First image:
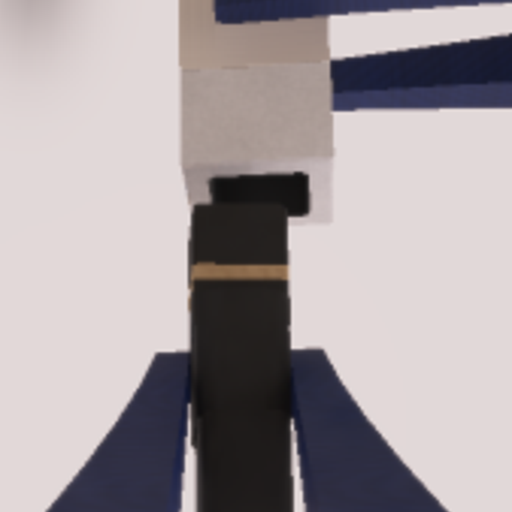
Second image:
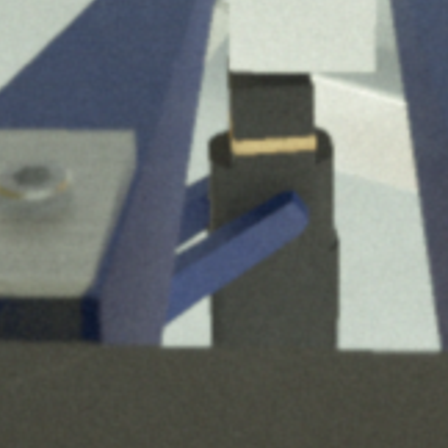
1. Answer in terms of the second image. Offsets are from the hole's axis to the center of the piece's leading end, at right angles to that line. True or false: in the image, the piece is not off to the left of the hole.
False

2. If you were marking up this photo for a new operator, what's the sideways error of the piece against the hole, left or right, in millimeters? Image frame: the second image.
Left, 4.7 mm

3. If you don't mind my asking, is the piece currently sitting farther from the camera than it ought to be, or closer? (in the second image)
farther

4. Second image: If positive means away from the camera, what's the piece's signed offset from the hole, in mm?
+3.1 mm
